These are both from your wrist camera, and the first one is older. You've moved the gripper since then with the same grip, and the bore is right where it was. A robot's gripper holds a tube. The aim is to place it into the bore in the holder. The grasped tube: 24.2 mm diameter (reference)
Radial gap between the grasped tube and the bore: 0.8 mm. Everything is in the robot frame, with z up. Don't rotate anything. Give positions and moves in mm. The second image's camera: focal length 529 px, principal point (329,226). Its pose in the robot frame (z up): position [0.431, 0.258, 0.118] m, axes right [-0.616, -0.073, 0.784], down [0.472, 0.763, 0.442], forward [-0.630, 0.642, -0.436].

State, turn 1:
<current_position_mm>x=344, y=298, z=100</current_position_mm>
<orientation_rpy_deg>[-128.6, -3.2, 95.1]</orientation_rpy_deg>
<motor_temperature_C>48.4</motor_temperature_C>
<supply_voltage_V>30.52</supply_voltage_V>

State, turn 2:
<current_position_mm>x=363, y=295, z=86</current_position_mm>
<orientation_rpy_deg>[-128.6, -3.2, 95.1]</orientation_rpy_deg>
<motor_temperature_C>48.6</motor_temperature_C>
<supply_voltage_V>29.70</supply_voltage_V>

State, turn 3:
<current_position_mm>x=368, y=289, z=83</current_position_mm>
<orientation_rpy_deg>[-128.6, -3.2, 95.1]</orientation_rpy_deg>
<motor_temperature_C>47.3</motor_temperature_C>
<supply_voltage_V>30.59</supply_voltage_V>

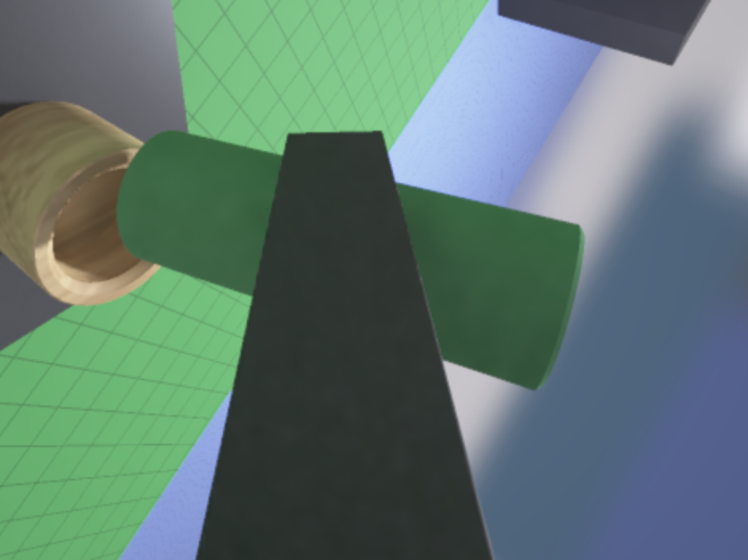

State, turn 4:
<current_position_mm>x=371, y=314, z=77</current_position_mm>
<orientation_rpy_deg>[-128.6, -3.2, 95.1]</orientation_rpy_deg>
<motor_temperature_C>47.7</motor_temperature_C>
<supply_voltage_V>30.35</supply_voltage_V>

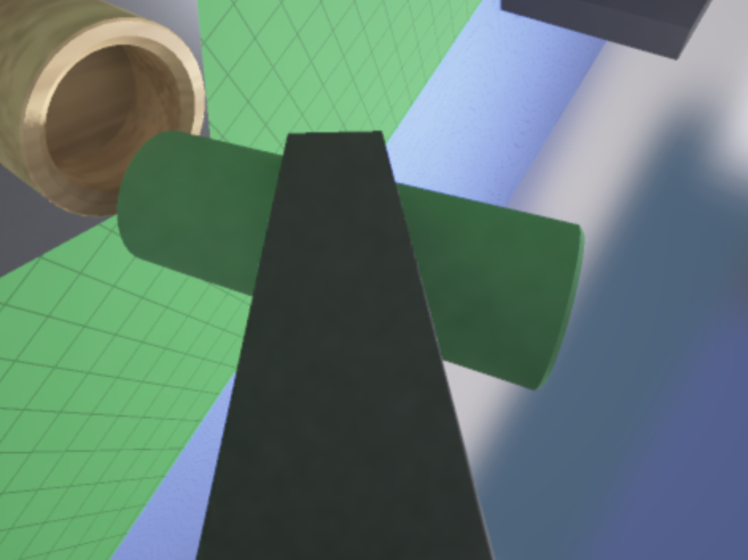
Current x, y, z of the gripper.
x=371, y=314, z=77
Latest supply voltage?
30.35 V
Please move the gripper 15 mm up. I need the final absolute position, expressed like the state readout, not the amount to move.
x=371, y=314, z=92
